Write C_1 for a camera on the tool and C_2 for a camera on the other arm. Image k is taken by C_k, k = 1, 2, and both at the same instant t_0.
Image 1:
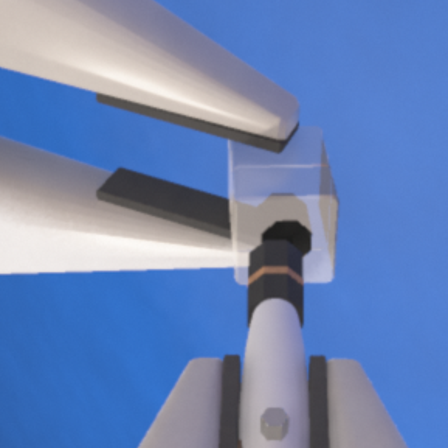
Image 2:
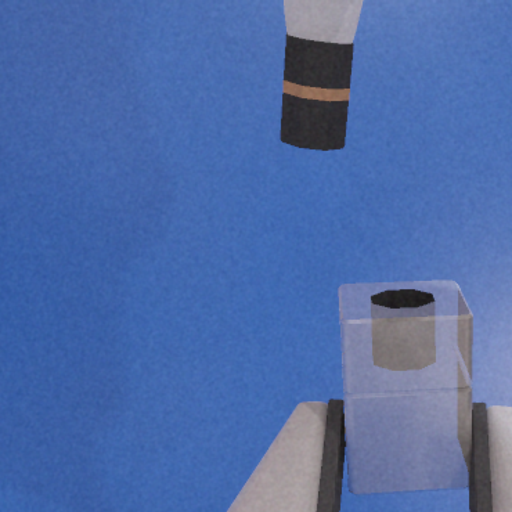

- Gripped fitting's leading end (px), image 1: (275,259)
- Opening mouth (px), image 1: (286,242)
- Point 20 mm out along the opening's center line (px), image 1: (298,318)
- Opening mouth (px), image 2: (402,298)
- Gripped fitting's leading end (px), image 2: (312,142)
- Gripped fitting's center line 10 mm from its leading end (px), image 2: (319,51)
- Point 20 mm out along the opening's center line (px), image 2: (399,139)
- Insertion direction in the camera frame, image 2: [0.00, 0.92, 0.39]
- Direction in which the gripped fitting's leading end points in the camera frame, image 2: [-0.14, 0.89, 0.44]
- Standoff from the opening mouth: 20 mm
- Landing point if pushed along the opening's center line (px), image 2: (322,309)
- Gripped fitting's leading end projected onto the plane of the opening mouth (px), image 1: (265,185)
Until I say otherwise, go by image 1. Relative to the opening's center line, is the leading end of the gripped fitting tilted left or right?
Right
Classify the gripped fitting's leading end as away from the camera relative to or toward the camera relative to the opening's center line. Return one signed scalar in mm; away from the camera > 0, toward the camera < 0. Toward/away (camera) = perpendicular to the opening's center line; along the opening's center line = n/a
-11
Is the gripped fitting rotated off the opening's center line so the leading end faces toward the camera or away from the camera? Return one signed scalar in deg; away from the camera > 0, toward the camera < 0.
-6.9
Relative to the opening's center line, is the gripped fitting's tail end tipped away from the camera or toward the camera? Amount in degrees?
Away, 6.9 deg
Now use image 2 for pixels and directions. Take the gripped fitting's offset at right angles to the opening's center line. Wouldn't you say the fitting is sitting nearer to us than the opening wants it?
Yes
